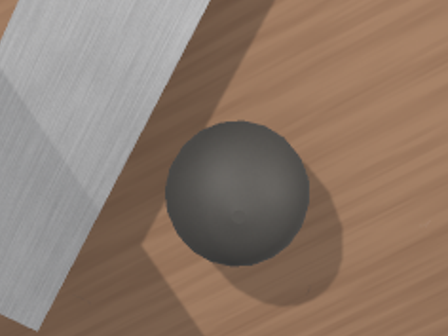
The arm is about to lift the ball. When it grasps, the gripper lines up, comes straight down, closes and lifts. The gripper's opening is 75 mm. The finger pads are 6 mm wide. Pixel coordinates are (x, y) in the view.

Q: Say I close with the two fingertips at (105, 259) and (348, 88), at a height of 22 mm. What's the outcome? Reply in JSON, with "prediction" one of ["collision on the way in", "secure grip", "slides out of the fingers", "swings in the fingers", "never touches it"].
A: {"prediction": "secure grip"}
